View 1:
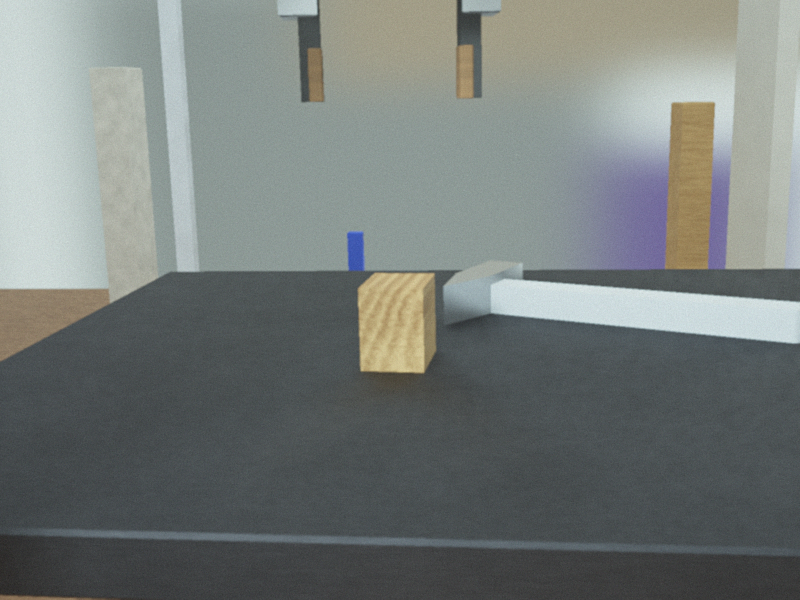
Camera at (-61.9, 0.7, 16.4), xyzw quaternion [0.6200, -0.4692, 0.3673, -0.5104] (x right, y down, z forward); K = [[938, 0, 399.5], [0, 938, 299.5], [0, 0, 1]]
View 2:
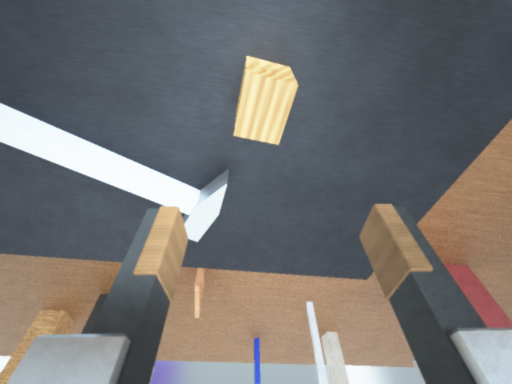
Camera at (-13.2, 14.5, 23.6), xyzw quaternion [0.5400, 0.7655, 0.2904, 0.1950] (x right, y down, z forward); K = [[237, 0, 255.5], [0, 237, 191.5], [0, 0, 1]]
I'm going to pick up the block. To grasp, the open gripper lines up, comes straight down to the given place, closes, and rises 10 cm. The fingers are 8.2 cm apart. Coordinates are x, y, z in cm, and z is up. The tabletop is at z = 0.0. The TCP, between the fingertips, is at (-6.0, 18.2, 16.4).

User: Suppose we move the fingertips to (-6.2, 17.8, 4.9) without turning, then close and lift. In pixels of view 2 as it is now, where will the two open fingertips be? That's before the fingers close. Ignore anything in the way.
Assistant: (210, 112) and (312, 112)

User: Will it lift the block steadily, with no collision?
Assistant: Yes
